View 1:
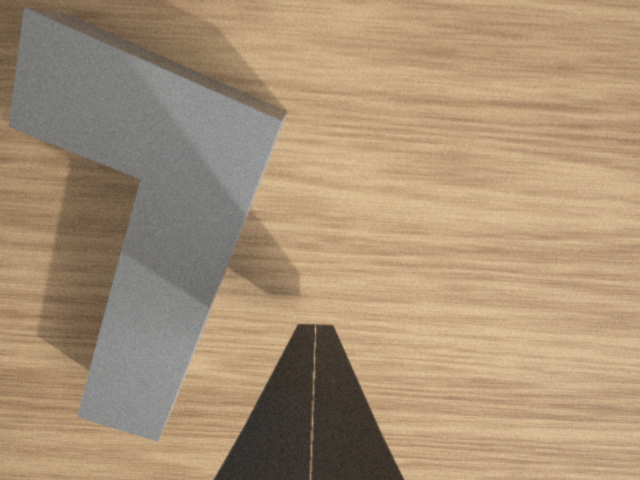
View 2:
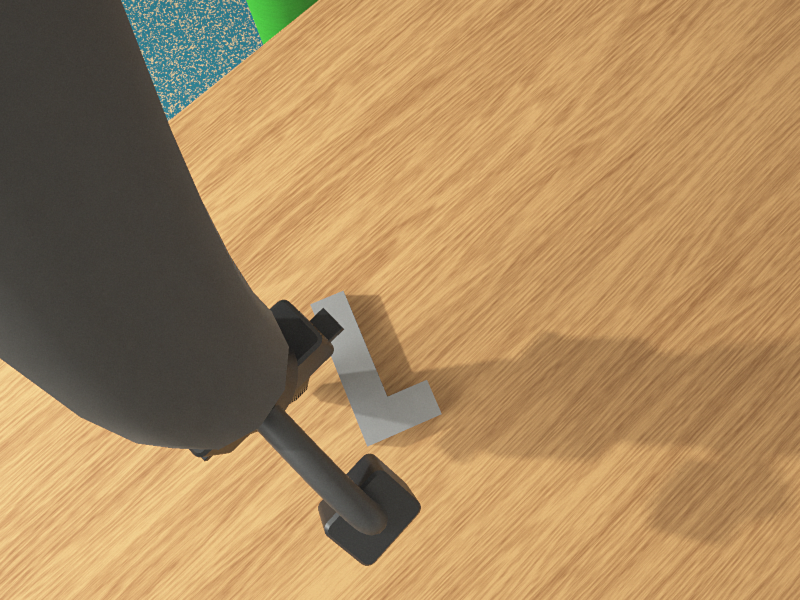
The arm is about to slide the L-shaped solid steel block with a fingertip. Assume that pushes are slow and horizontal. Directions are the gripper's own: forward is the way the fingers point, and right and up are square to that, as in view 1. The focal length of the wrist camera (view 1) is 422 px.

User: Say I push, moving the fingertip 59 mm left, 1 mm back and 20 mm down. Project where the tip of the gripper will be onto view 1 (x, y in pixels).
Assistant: (123, 378)

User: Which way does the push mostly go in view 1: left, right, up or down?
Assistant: left

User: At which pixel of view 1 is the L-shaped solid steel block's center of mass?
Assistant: (159, 243)

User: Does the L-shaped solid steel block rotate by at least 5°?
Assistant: Yes.

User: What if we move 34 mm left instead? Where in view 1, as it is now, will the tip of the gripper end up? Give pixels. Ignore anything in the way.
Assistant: (199, 327)

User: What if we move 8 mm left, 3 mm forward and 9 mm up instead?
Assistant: (288, 299)

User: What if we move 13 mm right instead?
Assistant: (360, 332)

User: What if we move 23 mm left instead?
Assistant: (237, 328)
